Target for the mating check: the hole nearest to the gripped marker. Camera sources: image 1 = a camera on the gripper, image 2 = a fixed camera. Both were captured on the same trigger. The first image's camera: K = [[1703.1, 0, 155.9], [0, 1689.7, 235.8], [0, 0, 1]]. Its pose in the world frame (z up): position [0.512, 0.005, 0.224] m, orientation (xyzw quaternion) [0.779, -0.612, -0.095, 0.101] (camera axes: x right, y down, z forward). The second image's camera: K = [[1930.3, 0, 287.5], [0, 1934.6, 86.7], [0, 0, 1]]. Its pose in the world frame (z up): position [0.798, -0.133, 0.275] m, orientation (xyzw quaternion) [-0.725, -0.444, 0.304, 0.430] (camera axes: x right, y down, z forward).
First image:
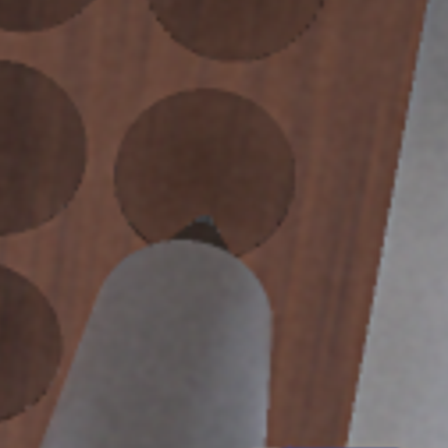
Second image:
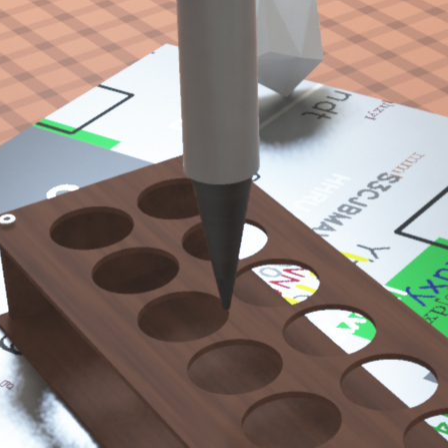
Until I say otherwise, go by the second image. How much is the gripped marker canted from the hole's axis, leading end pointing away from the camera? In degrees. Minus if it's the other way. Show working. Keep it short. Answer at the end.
Leading end at [226, 307]
50 mm back along its center line: [219, 98]
If it were straight, that would be at [208, 103]
The difference has a component of 4.7 px farther from the camera
At about 2.18 px/mm, that's 4.7 / 2.18 = 2.2 mm
Its back end leans asin(2.2 / 50) = 3° that way, so its leading end points closer to the camera
Final answer: -3
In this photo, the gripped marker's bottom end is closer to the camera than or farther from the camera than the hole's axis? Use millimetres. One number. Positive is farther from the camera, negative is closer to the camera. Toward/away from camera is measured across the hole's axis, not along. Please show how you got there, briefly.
The second image: leading end at [226, 307], hole at [234, 366]
The first image: leading end at [204, 221], hole at [204, 177]
Let g be the gap along the axis, d the offset away from the second image's camera, and s the offset to the right in the second image
s ≈ -0.8 mm
In the second image it looks 12.7 mm out along the axis: 0.82 g + 0.57 d = 12.7
In the first image it looks 4.9 mm out along the axis: 0.24 g + 0.79 d - 0.56 s = 4.9
Solving: g = 14.7 mm, d = 1.2 mm
Final answer: 1.2
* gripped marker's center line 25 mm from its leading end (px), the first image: [189, 293]
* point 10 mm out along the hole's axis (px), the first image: [205, 198]
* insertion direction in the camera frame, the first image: [0.02, -0.27, 0.96]
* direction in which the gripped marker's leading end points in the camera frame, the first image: [0.09, -0.28, 0.96]
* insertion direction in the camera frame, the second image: [0.06, 0.89, 0.45]
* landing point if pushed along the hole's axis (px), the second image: [231, 363]
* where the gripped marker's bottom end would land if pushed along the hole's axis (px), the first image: [204, 188]
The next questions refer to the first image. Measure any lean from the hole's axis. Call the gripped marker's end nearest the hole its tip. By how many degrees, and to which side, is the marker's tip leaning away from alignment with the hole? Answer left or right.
4 degrees, right
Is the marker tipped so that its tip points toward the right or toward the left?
Its tip points toward the right.
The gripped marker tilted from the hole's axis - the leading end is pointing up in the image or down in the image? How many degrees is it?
1° up
